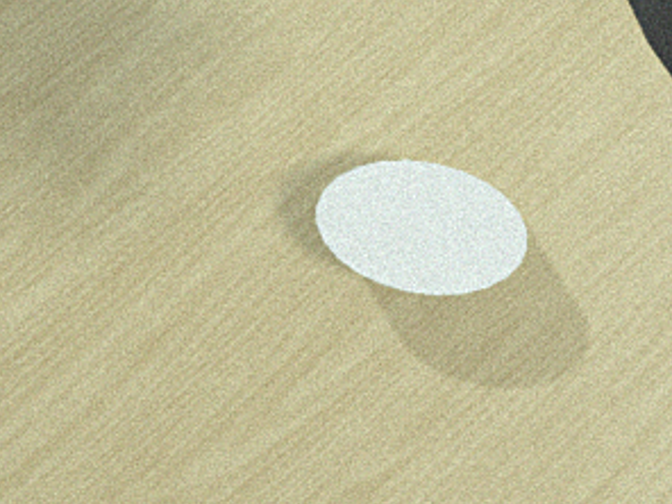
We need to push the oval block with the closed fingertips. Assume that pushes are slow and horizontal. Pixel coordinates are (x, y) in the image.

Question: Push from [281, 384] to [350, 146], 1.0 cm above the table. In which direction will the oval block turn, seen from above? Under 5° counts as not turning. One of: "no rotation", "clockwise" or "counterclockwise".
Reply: clockwise
